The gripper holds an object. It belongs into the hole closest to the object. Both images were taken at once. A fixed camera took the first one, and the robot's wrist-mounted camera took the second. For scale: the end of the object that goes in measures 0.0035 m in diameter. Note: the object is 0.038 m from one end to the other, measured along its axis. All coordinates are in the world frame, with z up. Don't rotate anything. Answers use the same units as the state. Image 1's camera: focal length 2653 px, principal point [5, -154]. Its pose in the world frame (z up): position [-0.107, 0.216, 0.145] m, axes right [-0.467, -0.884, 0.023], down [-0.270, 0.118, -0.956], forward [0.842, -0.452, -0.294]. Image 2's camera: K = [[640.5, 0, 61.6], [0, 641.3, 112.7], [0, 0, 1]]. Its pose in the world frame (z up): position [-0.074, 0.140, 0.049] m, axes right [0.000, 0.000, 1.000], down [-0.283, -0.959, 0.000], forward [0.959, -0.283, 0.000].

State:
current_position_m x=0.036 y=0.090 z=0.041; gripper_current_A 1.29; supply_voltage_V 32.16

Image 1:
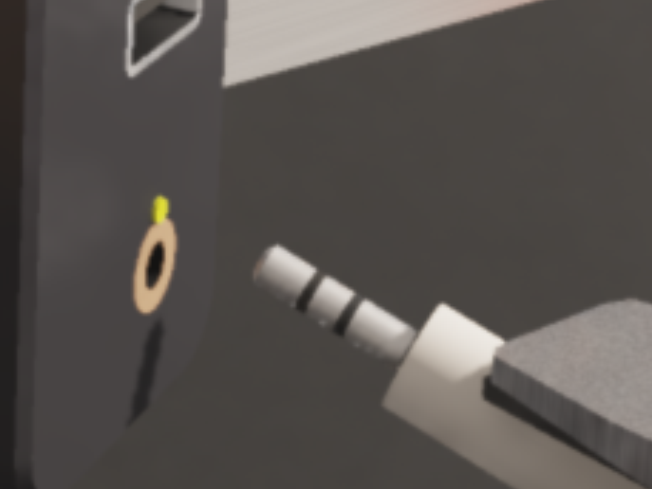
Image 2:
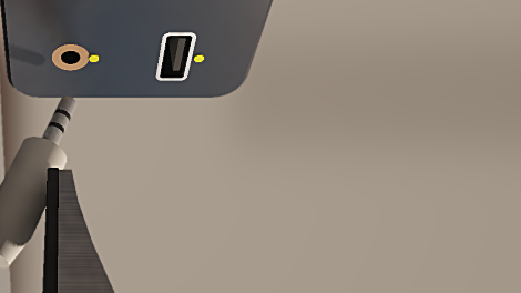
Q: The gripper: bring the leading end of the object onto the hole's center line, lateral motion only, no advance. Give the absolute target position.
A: x=0.033 y=0.094 z=0.041

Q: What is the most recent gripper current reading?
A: 1.29 A
